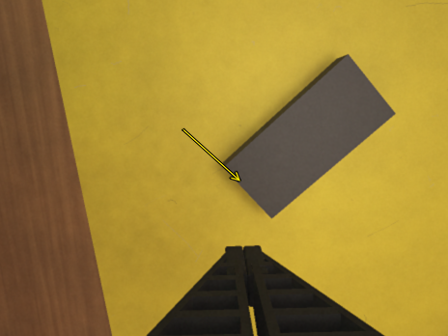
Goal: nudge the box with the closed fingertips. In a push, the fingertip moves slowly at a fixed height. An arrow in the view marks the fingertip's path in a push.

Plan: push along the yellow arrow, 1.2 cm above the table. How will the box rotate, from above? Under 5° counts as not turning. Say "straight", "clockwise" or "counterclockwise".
counterclockwise
